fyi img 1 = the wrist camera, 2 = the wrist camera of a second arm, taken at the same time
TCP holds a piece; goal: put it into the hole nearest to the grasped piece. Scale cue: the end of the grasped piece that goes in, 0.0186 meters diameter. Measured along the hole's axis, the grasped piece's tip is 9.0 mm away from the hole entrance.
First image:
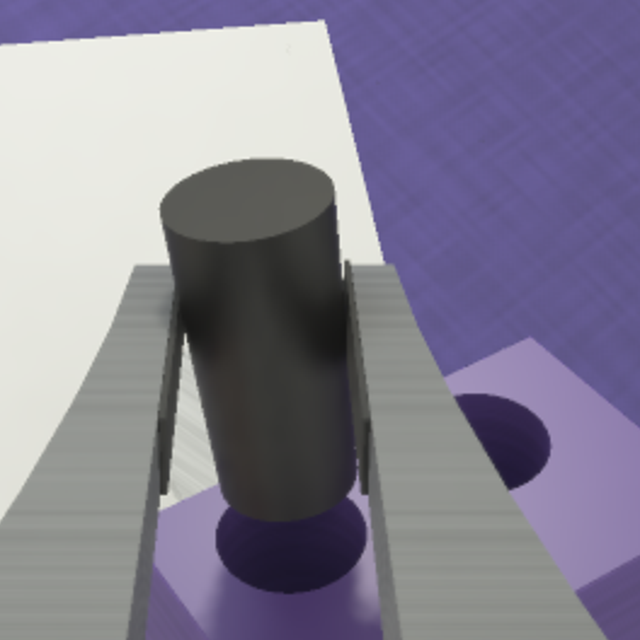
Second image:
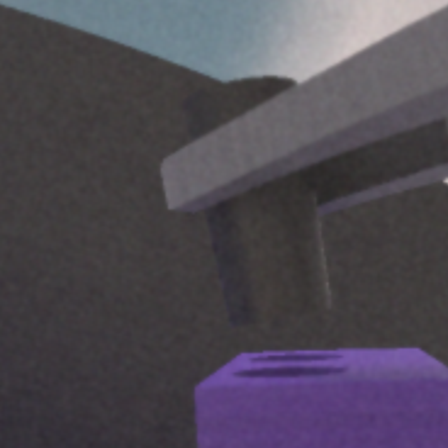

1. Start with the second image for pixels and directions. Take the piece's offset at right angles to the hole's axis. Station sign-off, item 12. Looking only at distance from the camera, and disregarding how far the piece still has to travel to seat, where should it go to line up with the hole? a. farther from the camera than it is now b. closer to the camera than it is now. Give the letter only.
b

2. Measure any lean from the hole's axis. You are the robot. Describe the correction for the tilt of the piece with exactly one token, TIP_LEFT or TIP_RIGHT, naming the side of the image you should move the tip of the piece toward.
TIP_LEFT

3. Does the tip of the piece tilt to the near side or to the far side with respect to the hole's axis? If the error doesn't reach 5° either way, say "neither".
neither

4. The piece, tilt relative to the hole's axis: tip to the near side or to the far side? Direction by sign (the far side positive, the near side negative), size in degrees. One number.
-1
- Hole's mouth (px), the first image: [291, 534]
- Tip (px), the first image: [288, 476]
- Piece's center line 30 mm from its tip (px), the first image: [257, 270]
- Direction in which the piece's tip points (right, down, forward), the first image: [0.13, 0.86, 0.50]
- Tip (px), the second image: [281, 318]
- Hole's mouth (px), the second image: [289, 371]
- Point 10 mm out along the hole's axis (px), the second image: [287, 312]
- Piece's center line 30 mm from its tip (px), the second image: [249, 146]
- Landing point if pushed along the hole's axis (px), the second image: [283, 371]
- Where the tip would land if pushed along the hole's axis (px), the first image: [292, 526]

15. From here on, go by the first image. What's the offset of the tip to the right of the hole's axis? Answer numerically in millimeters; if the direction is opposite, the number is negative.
0

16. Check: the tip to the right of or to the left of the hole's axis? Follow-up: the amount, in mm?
0 mm
